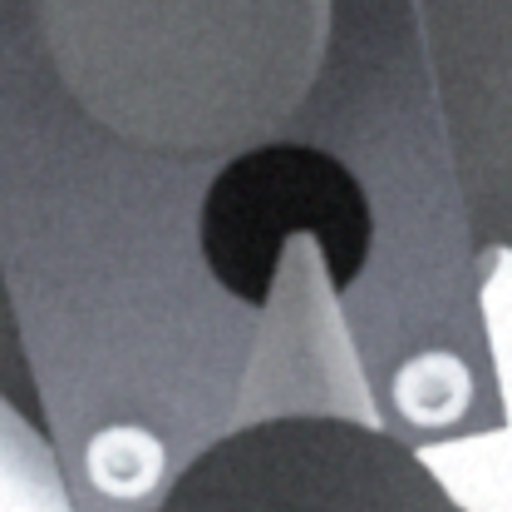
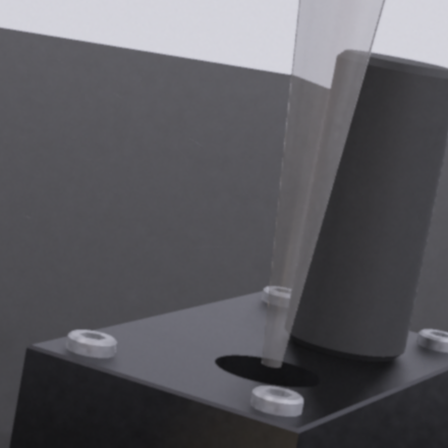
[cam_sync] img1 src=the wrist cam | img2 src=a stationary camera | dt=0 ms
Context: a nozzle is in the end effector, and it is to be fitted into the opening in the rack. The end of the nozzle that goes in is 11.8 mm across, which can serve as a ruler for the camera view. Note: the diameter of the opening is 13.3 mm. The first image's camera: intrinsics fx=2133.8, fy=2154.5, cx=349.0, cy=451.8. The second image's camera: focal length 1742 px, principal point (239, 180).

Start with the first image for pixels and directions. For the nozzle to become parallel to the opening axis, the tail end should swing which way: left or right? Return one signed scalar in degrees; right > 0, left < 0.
0

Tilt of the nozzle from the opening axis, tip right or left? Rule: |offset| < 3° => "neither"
neither

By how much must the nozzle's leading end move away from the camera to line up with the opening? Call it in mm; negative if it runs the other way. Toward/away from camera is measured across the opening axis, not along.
-1.1
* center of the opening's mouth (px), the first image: (285, 228)
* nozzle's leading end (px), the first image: (300, 247)
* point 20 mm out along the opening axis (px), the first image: (285, 313)
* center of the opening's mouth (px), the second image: (267, 370)
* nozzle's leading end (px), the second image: (271, 364)
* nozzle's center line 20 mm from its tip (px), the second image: (301, 205)
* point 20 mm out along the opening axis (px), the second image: (298, 212)
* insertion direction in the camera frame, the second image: [-0.18, 0.97, 0.13]
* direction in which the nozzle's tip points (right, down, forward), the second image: [-0.18, 0.97, 0.13]
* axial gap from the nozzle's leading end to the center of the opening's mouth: 1.2 mm
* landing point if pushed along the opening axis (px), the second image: (269, 374)
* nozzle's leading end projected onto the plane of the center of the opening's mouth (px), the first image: (300, 242)
